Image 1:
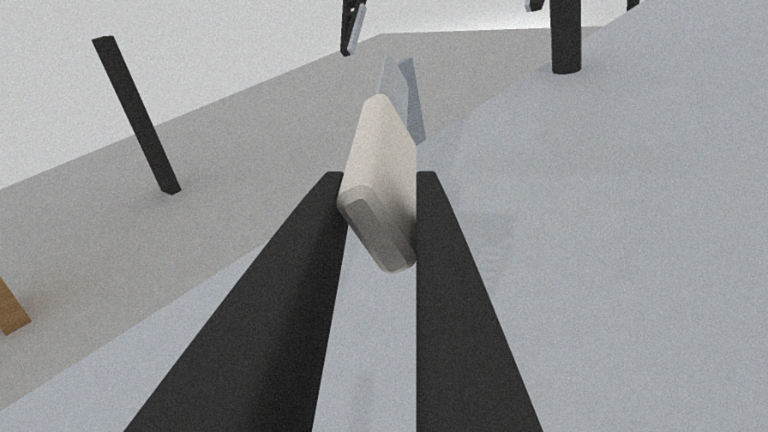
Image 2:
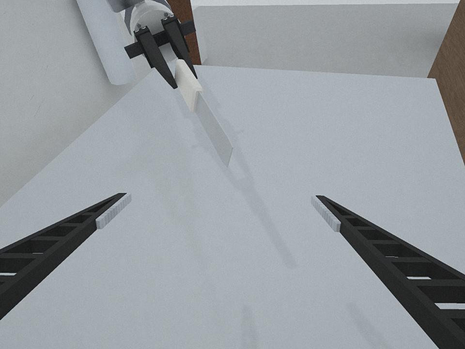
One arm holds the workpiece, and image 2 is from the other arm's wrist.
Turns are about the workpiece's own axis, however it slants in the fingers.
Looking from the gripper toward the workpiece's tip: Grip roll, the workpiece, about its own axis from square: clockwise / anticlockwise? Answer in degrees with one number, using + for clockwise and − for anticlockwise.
-29

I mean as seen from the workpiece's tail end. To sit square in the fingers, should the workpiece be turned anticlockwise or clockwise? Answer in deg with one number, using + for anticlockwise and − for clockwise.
-29
